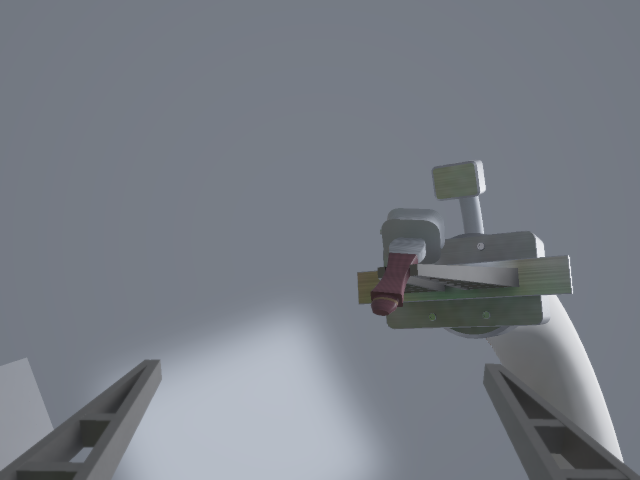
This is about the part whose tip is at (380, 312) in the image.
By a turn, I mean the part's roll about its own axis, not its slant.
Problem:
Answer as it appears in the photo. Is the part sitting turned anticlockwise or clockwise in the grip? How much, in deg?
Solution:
clockwise, 11 degrees

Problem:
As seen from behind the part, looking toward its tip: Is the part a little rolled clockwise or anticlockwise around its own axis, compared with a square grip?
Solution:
anticlockwise

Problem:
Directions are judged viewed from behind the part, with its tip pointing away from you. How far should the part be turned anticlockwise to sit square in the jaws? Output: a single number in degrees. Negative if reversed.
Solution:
-11
